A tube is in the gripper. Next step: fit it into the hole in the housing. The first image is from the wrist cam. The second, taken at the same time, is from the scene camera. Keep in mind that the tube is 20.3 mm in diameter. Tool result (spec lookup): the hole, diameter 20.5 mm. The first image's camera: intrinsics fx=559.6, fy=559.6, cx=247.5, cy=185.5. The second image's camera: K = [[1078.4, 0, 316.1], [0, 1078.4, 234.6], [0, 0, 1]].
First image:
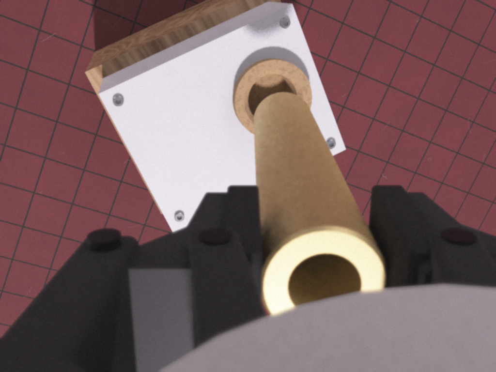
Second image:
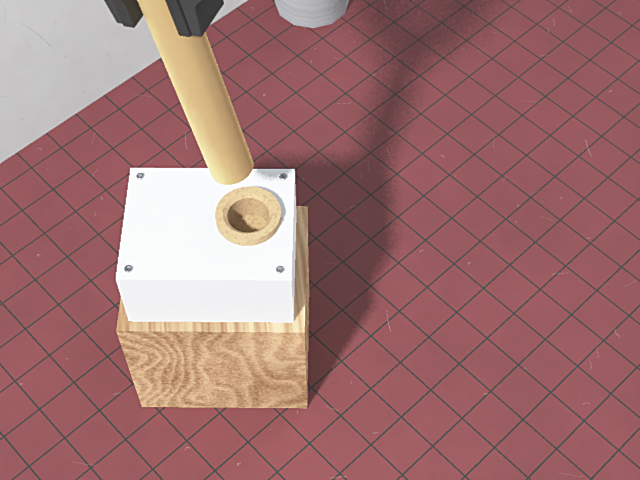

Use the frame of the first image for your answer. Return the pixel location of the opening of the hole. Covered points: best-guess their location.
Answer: (274,100)
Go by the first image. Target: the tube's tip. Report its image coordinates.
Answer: (282,121)
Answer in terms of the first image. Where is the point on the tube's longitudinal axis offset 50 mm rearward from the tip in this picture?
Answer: (294,166)
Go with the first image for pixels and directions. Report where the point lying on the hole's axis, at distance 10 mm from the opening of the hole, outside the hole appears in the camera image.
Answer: (280,105)
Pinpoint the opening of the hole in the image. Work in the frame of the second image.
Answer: (247,212)
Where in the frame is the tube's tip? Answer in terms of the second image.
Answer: (232,168)
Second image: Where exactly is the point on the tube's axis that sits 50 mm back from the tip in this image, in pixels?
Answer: (201,91)
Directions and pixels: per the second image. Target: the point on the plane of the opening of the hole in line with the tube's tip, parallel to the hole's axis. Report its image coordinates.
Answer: (237,210)
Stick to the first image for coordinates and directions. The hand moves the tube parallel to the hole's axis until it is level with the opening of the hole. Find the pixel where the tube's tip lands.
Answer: (260,102)
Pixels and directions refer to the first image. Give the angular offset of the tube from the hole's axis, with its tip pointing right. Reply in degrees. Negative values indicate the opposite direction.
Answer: 12
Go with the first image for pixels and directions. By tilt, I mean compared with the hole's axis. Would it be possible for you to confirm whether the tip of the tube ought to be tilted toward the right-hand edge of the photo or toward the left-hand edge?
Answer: It ought to be tilted toward the left-hand edge.
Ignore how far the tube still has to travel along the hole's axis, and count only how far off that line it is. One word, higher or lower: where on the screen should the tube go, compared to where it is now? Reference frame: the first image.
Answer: higher
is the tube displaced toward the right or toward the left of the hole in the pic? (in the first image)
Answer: toward the left
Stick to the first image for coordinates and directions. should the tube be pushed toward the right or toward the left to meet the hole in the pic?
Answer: toward the right
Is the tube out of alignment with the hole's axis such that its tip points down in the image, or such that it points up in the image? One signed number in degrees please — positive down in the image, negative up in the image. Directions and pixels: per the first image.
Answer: -1
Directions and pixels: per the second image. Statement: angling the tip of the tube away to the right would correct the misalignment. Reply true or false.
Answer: false
